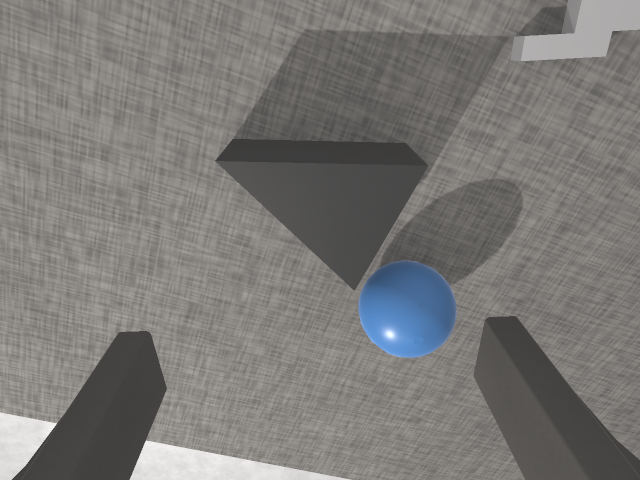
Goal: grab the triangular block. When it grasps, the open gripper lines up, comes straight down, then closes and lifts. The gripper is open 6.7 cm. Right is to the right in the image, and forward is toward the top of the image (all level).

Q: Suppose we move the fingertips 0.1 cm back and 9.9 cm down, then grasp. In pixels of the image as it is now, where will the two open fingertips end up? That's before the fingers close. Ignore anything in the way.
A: [237, 199] and [388, 193]

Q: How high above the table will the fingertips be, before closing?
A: 4.7 cm

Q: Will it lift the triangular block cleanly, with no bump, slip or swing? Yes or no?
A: No
